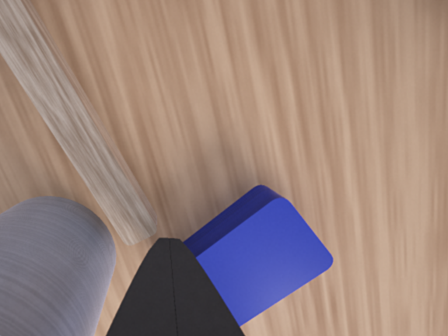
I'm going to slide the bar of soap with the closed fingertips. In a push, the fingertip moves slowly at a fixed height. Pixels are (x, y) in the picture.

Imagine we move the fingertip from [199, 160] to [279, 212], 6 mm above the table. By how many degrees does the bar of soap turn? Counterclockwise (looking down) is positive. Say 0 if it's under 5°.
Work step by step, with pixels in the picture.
In the picture, it goes mostly right.
The center of mass is at [239, 261]. Projected to the push's height, it's at [236, 255].
The push's line passes above the center of mass.
Pushing right, above the center of mass, turns it clockwise.
Answer: -26
